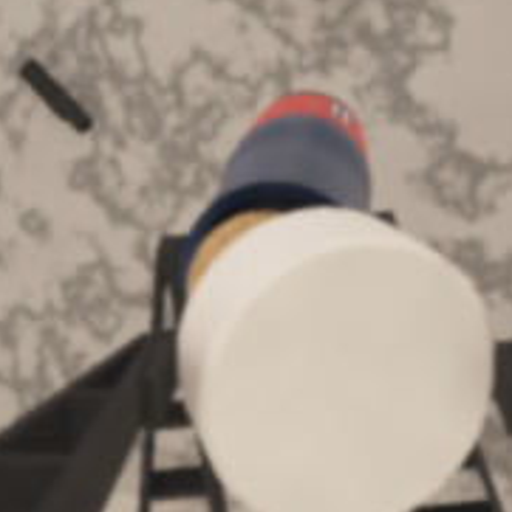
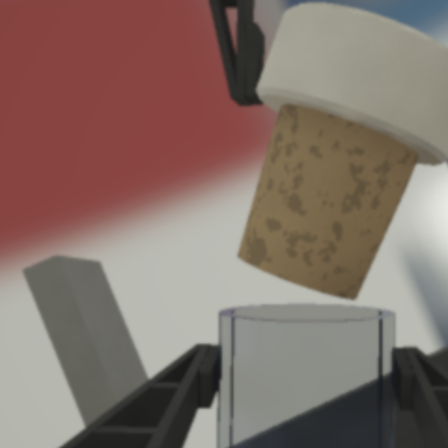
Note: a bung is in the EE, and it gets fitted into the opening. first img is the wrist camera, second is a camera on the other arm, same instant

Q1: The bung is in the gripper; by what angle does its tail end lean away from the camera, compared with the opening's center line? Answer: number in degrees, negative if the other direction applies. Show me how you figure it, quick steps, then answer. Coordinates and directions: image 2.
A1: If it were straight, the bung would be seen about 87° from end-on
It's seen about 84° from end-on
Its tail end leans 87 - 84 = 3° towards the camera, so its leading end points away from the camera
Answer: -3
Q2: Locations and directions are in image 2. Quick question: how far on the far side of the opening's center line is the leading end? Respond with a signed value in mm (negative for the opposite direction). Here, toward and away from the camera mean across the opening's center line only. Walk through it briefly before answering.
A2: Image 2: leading end at [297, 276], opening at [307, 311]
Image 1: leading end at [259, 282], opening at [275, 275]
Let g be the gap along the axis, d the offset away from image 2's camera, and s the offset to the right in image 2
s ≈ -2.0 mm
In image 2 it looks 6.4 mm out along the axis: 0.99 g + 0.1 d = 6.4
In image 1 it looks 1.8 mm out along the axis: 0.28 g - 0.89 d - 0.35 s = 1.8
Solving: g = 6.4 mm, d = 0.8 mm
Answer: 0.8
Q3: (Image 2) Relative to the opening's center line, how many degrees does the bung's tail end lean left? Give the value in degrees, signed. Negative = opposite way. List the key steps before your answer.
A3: Leading end at [297, 276]
30 mm back along its center line: [352, 124]
If it were straight, that would be at [299, 115]
The difference has a component of 53.7 px right
At about 5.38 px/mm, that's 53.7 / 5.38 = 10.0 mm
Its tail end leans asin(10.0 / 30) = 19° that way, so its leading end points left
Answer: -19
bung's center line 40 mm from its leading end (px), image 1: [344, 375]
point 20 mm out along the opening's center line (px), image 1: [266, 312]
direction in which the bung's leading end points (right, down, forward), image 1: [-0.32, -0.17, 0.93]
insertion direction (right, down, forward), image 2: [-0.01, 1.00, -0.04]
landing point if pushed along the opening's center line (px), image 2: [296, 311]
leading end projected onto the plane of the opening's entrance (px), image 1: [263, 272]
